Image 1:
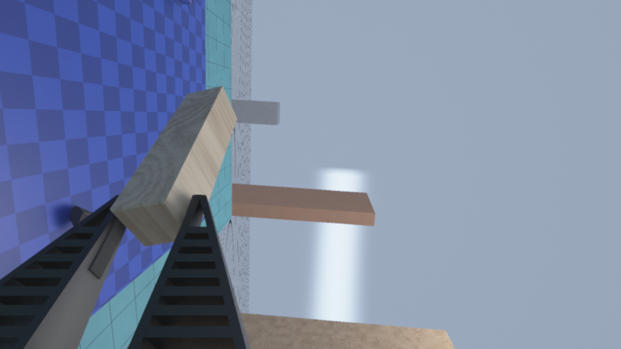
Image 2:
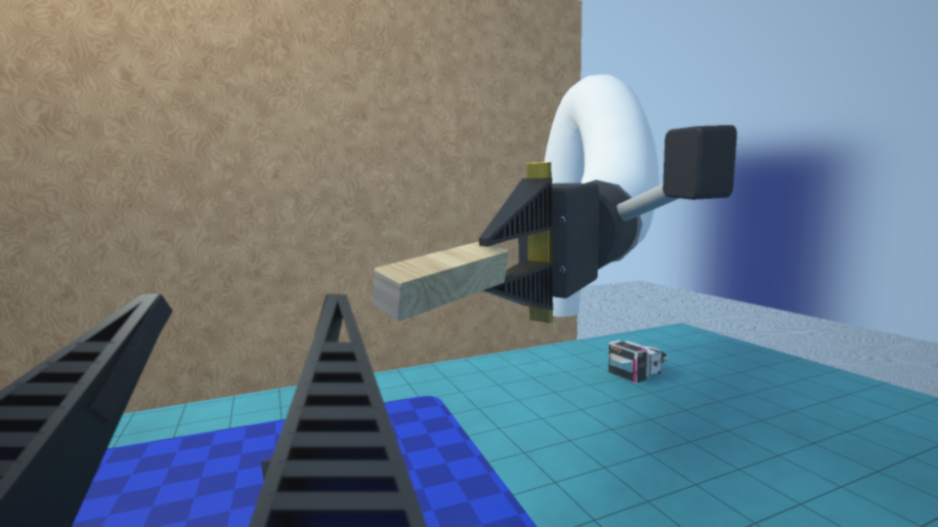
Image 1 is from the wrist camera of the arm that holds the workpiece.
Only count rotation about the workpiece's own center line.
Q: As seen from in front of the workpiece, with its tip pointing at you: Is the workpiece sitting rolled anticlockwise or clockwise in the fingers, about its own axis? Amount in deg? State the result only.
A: clockwise, 13.2°

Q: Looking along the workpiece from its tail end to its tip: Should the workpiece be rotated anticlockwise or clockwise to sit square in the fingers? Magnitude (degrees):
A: clockwise, 13.2°
